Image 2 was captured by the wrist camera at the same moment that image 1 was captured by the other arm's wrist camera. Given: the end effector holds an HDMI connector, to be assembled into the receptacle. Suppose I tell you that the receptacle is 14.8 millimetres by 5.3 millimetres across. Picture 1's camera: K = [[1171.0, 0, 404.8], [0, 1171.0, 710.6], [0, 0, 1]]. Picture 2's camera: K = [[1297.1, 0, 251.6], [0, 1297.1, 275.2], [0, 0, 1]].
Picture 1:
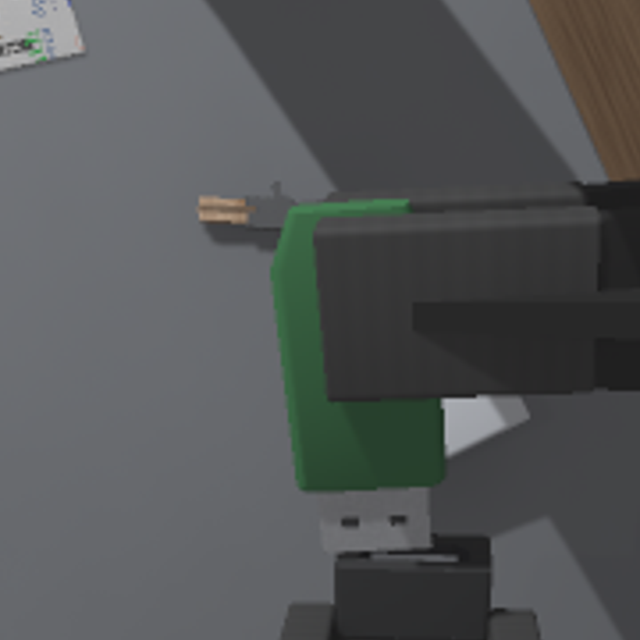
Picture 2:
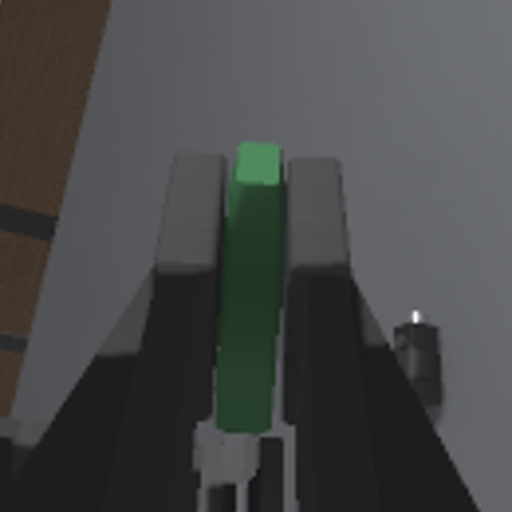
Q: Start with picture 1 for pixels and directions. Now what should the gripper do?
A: Tilt the HDMI connector's tail end 5° right, pivoting on its leading end. Shift the HDMI connector 5 mm right. Then slide it straight in.
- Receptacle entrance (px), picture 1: (414, 551)
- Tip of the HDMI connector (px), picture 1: (378, 544)
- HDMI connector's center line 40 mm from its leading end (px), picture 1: (349, 219)
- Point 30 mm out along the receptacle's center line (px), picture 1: (421, 320)
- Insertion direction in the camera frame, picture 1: [-0.02, 0.83, 0.56]
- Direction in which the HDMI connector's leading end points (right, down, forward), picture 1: [0.07, 0.84, 0.55]
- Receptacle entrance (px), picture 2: (242, 484)
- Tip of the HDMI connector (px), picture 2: (240, 454)
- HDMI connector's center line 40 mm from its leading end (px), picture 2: (258, 174)
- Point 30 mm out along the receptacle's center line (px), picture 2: (250, 288)
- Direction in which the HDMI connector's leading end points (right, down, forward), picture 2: [-0.06, 0.90, 0.44]
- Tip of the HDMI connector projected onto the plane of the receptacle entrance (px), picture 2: (239, 460)
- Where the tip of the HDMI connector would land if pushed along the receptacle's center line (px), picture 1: (377, 551)
